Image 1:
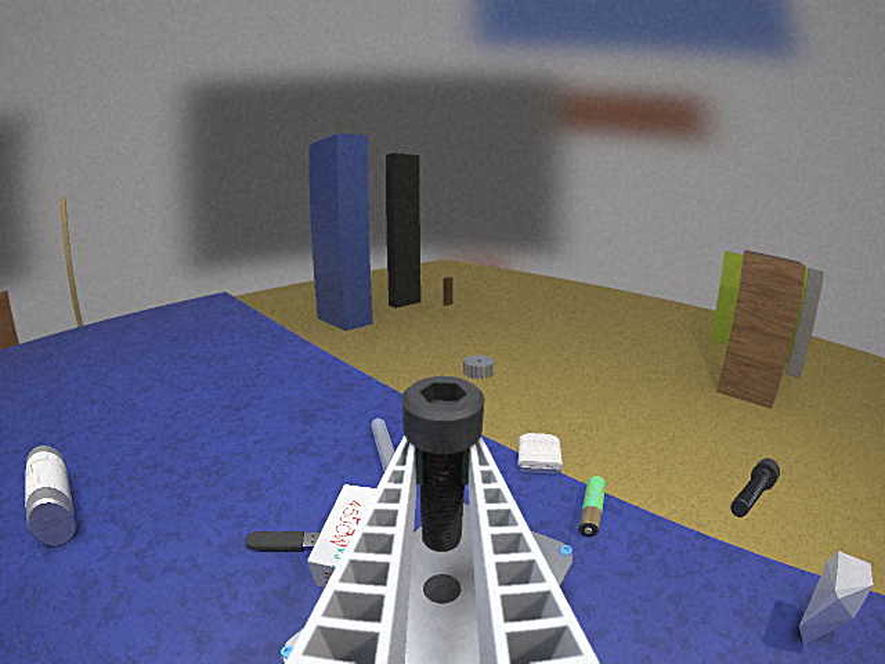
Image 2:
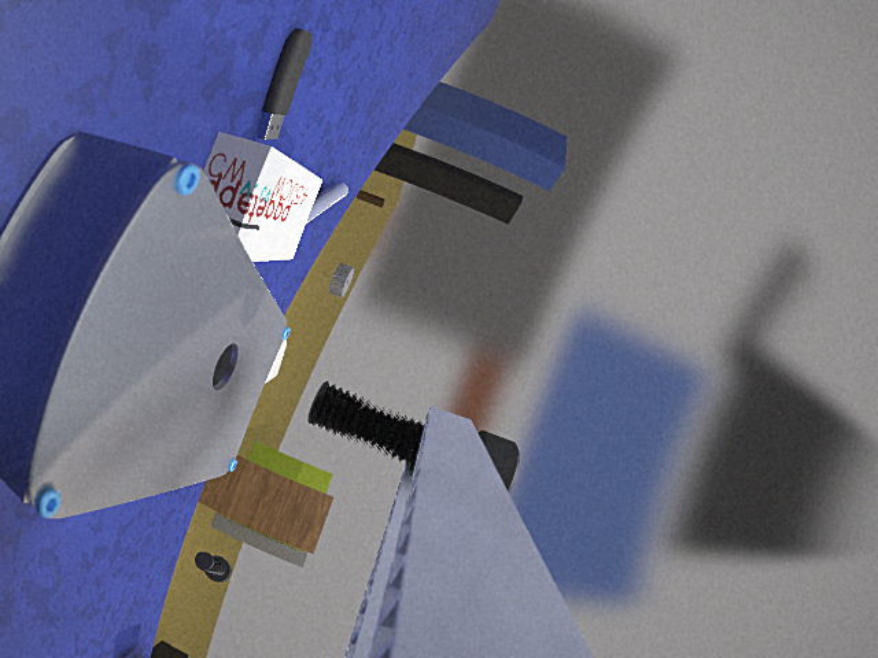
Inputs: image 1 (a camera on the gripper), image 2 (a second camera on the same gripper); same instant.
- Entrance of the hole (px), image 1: [442, 588]
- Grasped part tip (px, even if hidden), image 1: [441, 537]
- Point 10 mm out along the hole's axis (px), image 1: [442, 576]
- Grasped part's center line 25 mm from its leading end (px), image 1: [442, 495]
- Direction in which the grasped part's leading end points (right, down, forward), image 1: [-0.01, 0.93, 0.37]
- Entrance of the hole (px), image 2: [225, 366]
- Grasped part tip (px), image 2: [316, 401]
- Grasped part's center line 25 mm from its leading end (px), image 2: [386, 431]
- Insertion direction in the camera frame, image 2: [-0.92, -0.37, -0.09]
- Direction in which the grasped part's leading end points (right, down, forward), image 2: [-0.92, -0.39, -0.05]
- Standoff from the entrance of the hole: 0.0334 m
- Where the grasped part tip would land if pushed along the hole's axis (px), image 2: [230, 362]
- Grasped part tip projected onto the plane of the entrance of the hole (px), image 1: [441, 583]
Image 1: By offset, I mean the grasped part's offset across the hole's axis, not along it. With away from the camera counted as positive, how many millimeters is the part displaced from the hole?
3.2 mm
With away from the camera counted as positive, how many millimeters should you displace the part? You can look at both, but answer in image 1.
-3.2 mm
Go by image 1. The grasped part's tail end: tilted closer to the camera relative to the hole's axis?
Yes
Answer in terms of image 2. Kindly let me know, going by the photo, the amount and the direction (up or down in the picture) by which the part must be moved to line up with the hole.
Down, 1.9 mm
